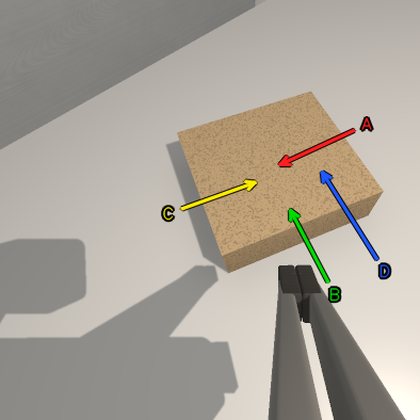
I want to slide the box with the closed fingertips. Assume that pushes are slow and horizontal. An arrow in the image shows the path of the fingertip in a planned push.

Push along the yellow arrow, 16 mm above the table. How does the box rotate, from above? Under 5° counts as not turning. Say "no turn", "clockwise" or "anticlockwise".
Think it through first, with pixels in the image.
The push goes from (182, 208) to (255, 182).
In the image, it goes mostly right.
The center of mass is at (273, 174).
The push's line passes through the center of mass.
Pushing right, through the center of mass, slides it with almost no turn.
Answer: no turn
